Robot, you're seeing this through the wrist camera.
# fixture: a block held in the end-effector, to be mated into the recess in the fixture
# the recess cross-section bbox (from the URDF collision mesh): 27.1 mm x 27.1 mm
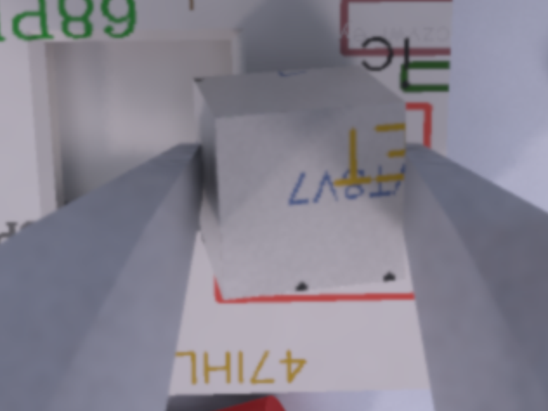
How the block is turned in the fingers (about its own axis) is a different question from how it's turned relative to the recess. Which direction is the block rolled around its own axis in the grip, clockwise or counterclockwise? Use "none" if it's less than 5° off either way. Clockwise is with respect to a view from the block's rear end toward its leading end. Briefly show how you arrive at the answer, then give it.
Across its leading end, its midline runs from (197, 159) to (359, 145)
Square in the fingers, that would run from (196, 157) to (359, 147)
So it's rolled about 1° counterclockwise
Answer: none
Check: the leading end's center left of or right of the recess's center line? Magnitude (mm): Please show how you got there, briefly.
Leading end at (279, 152), recess at (141, 134)
Gap along the axis ≈ 2.5 mm
Pushed straight in, it lands at (279, 147)
Its miss has a component of 138.6 px right
Scale that way ≈ 6.76 px/mm
Offset = 138.6 / 6.76 = 20.5 mm
Answer: right, 20.5 mm
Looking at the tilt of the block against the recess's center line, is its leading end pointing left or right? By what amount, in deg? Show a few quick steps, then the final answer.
Leading end at (279, 152)
20 mm back along its center line: (309, 196)
If it were straight, that would be at (283, 197)
The difference has a component of 25.8 px right
At about 7.7 px/mm, that's 25.8 / 7.7 = 3.4 mm
Its rear end leans asin(3.4 / 20) = 10° that way, so its leading end points left
Answer: left, 10°
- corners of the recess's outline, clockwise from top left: (41, 44), (231, 42), (234, 218), (54, 221)
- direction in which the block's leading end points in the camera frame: [-0.21, -0.29, 0.93]
